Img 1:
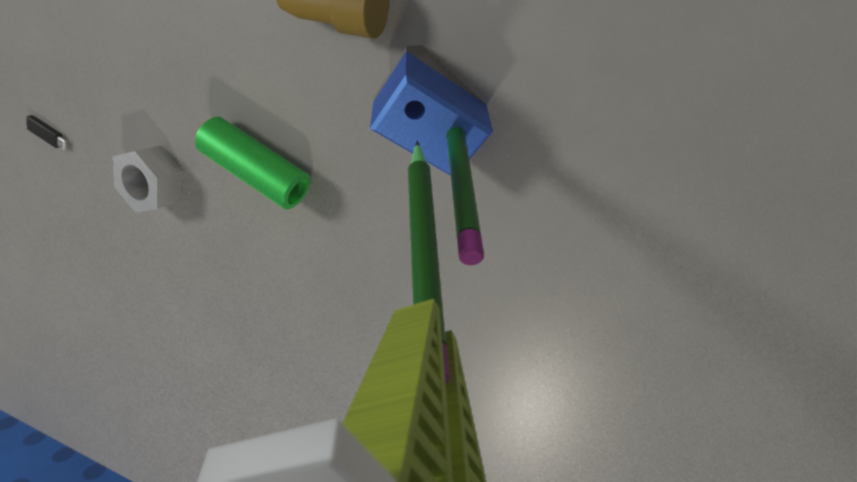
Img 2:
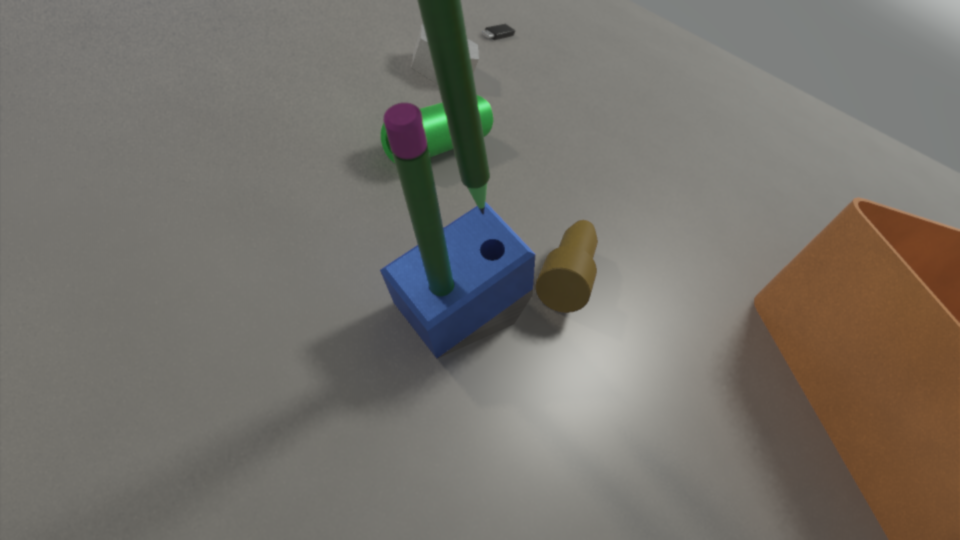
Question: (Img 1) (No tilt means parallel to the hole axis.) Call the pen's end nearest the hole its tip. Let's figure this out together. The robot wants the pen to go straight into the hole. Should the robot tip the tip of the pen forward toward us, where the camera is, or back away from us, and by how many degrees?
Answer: Back away from us, 4 degrees.
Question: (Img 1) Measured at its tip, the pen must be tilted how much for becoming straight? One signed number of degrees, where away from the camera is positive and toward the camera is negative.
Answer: +4°
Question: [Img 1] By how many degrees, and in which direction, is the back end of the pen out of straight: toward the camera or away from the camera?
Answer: 4°, away from the camera
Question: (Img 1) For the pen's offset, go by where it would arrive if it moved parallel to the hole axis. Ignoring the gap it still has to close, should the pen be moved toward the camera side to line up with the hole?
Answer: Yes
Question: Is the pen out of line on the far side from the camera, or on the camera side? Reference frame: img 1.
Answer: On the far side from the camera, 2 mm.
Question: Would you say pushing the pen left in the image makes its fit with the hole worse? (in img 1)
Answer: No
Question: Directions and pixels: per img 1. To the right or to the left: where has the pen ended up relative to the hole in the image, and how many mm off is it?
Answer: To the right, 1 mm
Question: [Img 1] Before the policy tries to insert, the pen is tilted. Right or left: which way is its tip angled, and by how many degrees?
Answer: Left, 2 degrees
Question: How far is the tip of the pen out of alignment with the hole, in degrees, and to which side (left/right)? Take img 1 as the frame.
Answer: 2 degrees, left
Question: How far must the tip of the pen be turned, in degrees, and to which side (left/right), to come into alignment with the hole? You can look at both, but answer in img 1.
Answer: 2 degrees, right
